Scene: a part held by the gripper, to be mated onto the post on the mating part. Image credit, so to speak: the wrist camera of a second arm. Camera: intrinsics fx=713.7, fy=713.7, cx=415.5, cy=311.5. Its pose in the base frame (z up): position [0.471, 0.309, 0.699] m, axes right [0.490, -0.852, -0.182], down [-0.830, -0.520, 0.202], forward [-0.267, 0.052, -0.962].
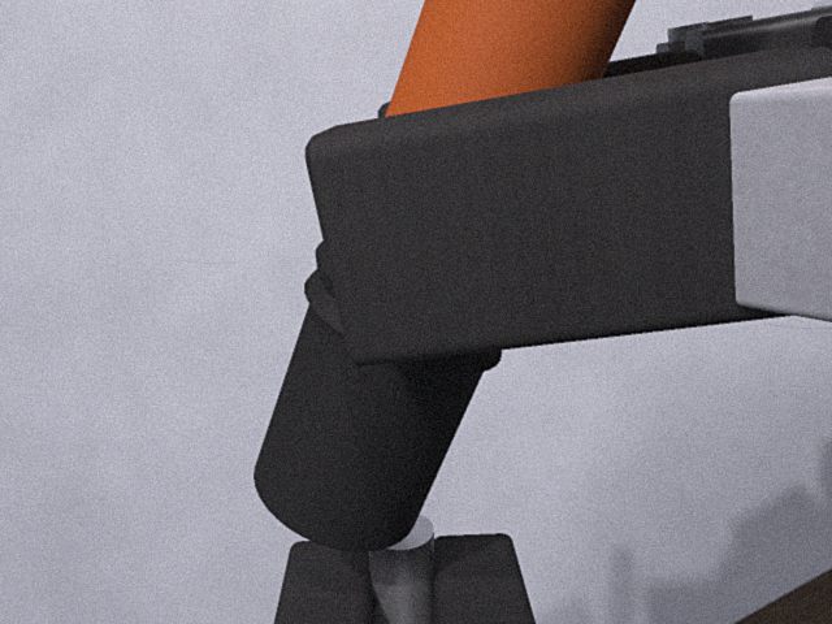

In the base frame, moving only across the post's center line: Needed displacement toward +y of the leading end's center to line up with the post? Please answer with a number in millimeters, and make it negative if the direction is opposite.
-5
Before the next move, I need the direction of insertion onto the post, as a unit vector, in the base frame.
[-0.86, -0.50, -0.09]
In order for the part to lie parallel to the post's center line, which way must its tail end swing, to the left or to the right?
Left
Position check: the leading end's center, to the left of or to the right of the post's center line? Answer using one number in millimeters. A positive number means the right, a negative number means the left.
-7
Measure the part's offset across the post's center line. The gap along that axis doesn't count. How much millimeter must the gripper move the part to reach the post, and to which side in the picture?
7 mm to the right
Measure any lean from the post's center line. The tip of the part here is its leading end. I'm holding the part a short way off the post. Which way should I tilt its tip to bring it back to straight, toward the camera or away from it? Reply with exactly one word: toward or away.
toward
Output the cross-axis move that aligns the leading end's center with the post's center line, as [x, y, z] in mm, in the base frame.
[3.3, -4.9, -3.5]
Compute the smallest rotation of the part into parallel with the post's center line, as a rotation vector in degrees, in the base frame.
[-2, 0, 22]
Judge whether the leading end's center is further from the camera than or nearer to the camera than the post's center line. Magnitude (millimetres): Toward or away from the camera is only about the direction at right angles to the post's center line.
Nearer, 2 mm
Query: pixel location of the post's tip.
(401, 529)
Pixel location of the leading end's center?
(336, 491)
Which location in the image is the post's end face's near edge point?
(403, 549)
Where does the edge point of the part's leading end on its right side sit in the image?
(415, 509)
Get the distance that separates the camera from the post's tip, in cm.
8.1 cm
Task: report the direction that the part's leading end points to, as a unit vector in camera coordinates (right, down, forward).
[-0.35, 0.87, 0.36]
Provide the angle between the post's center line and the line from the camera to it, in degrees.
56°
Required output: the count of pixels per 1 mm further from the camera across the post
5.4
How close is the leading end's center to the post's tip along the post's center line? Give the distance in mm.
6 mm
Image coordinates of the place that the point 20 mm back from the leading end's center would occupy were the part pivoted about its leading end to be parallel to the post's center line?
(325, 304)
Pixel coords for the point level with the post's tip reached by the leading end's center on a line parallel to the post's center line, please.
(339, 543)
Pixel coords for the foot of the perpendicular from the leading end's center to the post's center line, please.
(399, 478)
